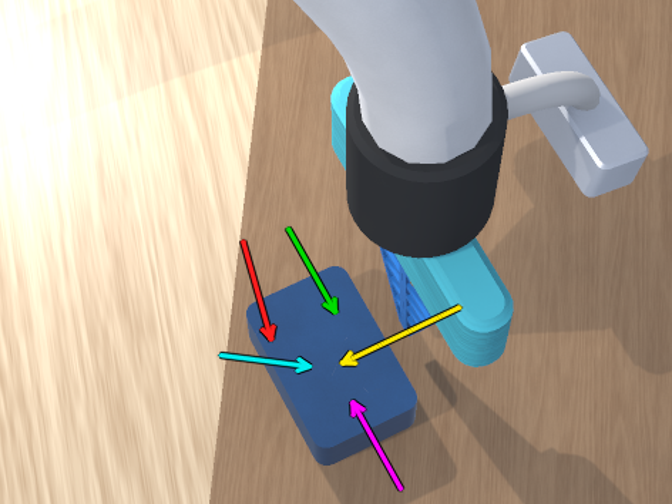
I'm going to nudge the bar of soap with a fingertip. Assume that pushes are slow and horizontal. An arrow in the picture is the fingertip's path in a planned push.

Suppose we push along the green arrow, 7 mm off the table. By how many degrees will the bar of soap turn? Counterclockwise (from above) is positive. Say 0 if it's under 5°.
-9
